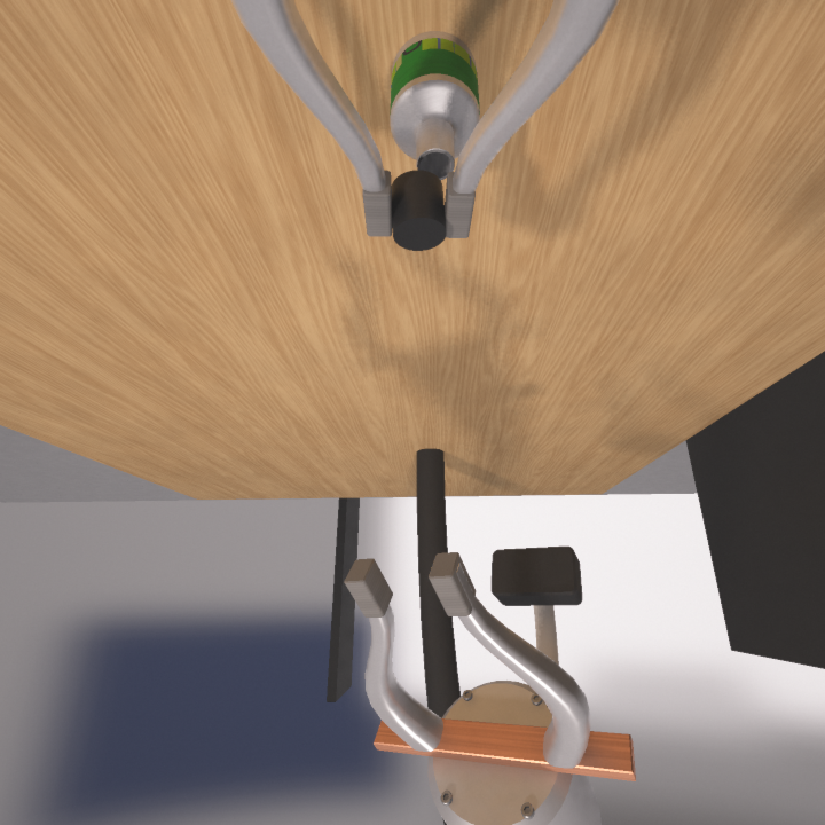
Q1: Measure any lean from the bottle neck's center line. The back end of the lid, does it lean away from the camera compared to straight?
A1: Yes
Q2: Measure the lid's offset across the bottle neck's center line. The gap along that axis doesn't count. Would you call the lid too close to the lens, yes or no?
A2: No
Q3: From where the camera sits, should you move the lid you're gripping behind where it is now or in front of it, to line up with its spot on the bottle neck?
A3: In front
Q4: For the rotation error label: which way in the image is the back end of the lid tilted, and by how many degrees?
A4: Right, 3.1°
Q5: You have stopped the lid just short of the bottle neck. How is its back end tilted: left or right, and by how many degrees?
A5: Right, 3.1°
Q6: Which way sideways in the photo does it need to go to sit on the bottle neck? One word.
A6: right
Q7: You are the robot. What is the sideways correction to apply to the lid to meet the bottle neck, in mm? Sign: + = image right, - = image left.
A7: +6.7 mm
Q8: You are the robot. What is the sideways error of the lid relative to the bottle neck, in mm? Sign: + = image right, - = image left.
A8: -6.7 mm
